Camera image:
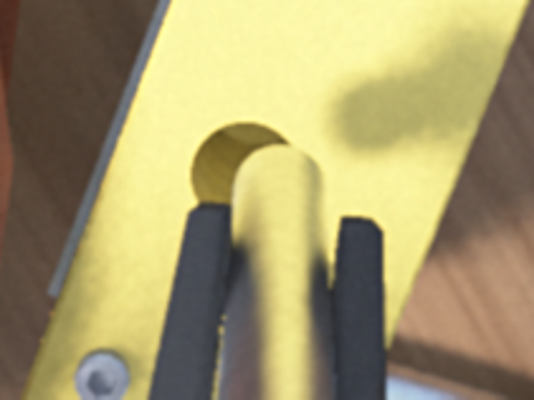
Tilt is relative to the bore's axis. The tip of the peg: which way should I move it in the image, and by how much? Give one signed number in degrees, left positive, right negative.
-2.4°
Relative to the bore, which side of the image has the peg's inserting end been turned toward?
Left
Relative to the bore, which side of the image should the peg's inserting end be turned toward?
Right
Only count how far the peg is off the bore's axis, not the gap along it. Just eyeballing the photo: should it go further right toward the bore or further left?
It should go further left.
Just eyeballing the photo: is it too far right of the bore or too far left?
It's too far right.
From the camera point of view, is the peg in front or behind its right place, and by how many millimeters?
In front, 3.0 mm
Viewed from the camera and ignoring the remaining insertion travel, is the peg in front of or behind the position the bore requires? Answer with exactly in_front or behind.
in_front
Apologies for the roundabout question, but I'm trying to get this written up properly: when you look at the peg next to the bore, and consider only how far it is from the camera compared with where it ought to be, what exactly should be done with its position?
Move it farther from the camera
